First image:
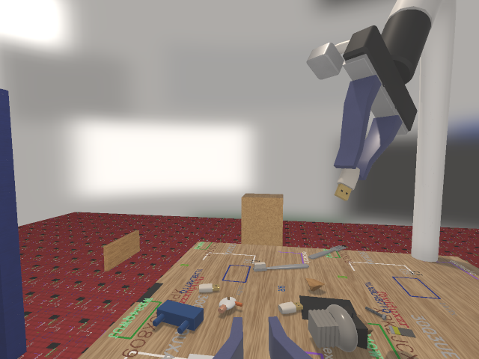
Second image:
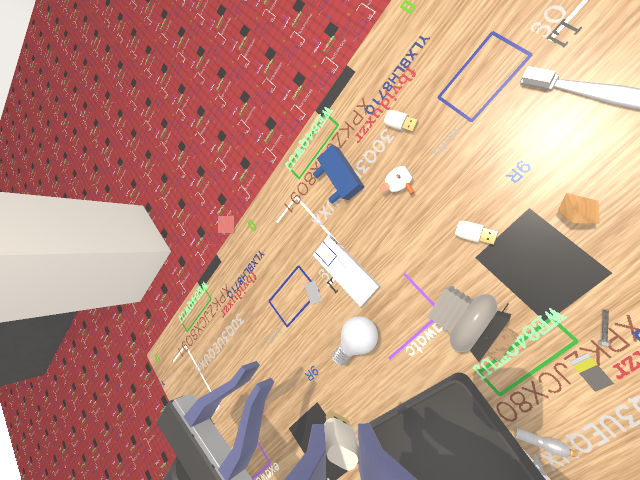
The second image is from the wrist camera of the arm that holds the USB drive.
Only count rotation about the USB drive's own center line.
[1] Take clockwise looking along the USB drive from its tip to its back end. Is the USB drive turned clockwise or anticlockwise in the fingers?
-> Anticlockwise
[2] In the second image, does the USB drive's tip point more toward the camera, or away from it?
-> Away
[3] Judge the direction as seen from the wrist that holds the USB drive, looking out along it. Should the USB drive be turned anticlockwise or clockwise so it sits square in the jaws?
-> Anticlockwise
